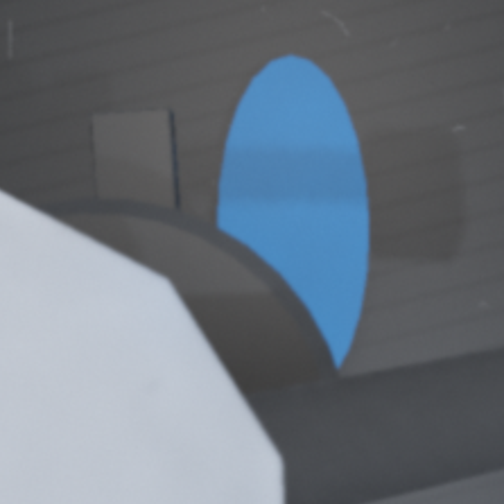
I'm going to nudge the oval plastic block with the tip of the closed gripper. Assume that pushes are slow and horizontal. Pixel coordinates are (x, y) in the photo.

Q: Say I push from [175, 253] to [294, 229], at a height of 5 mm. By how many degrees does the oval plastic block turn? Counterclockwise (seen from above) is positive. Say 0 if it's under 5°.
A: 0

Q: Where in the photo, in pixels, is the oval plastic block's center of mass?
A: [293, 229]

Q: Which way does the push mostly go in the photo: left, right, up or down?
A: right
